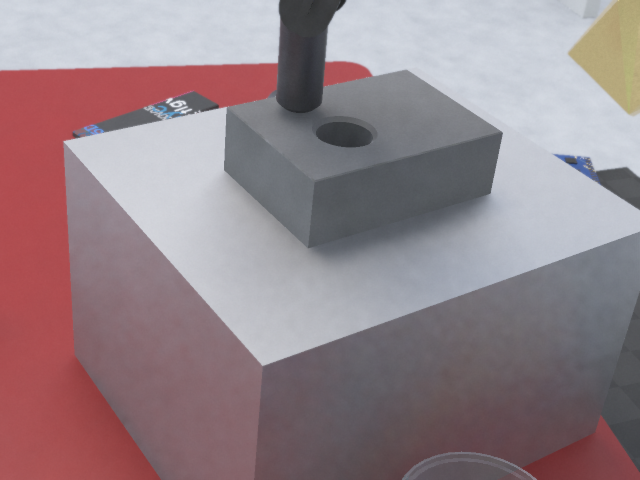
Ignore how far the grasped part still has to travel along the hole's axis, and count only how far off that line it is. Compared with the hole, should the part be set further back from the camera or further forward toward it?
Further forward

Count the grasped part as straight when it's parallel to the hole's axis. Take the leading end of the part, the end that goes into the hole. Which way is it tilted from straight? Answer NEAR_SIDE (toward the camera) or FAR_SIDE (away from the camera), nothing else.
FAR_SIDE

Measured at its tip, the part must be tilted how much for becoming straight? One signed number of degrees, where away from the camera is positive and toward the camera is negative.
-3°

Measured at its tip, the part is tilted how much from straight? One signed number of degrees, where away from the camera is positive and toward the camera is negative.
+3°

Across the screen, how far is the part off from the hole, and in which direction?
17.2 mm to the left

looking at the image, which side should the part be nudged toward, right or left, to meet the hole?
right

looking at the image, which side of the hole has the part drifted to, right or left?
left
